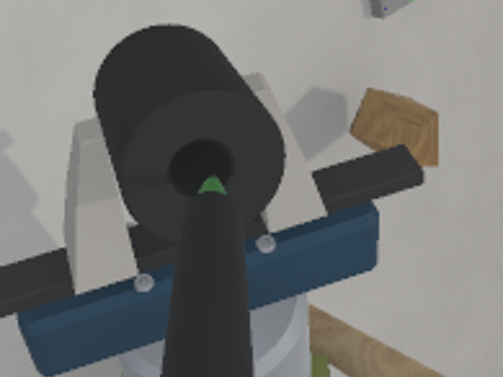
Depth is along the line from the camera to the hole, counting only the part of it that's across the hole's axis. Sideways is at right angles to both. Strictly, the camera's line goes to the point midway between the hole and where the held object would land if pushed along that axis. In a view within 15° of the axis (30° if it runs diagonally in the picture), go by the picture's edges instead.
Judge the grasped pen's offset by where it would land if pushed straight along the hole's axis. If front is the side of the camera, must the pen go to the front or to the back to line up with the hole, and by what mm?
To the front, 2 mm.

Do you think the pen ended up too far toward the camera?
No

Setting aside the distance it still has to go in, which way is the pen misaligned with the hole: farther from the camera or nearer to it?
Farther

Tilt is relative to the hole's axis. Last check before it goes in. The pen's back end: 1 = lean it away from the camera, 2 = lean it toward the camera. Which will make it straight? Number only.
1

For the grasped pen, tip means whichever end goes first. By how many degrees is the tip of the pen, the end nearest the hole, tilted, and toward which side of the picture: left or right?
9° to the right

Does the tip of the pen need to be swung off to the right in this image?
No.

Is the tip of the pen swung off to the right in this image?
Yes.

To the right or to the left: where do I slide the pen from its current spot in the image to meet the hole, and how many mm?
To the left, 2 mm

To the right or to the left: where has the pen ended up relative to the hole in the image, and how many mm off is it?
To the right, 2 mm
